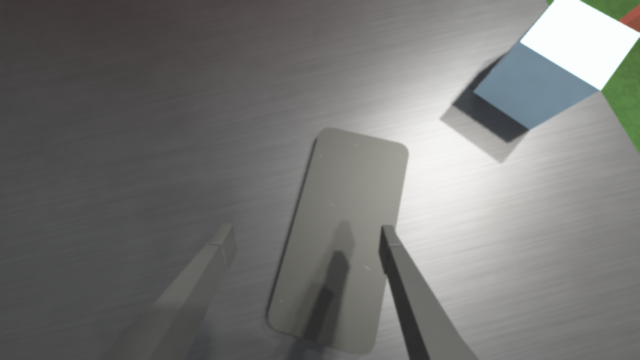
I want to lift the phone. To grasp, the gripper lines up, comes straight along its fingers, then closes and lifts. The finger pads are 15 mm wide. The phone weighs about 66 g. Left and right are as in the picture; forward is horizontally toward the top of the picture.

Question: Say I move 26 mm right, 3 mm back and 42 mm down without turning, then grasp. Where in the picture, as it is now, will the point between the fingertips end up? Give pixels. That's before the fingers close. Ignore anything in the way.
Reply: [350, 245]

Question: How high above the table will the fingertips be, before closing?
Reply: 9 mm

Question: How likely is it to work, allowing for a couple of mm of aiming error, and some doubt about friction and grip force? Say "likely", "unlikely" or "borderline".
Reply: unlikely

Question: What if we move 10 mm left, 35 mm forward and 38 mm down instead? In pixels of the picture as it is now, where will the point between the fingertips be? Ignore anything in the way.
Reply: [298, 189]

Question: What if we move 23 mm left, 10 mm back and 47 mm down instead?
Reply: [277, 256]

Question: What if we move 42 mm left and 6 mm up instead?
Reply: [221, 238]

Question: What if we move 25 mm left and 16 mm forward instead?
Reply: [260, 207]

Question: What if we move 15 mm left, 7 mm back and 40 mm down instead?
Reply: [288, 251]

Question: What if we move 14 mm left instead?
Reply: [279, 238]

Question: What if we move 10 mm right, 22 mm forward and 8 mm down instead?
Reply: [325, 198]
